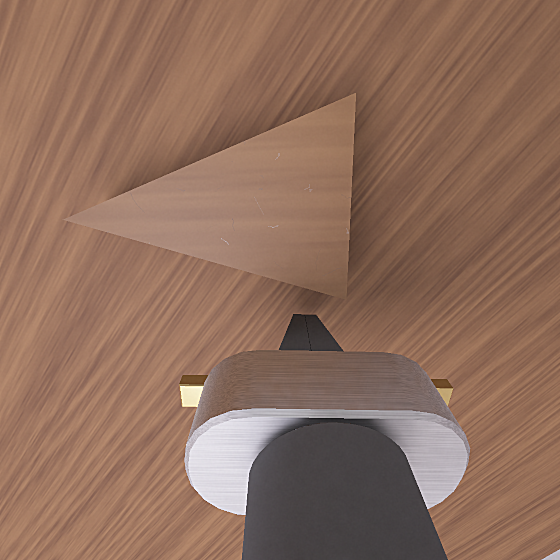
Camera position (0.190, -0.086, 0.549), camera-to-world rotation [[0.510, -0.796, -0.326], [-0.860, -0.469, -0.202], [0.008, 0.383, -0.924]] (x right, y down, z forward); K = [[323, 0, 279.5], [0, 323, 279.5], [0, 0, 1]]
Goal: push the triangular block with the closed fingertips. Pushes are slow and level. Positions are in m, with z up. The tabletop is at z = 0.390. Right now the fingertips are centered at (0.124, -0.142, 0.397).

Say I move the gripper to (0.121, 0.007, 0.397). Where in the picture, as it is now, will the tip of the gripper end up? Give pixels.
(17, 174)

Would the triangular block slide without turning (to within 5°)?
Yes
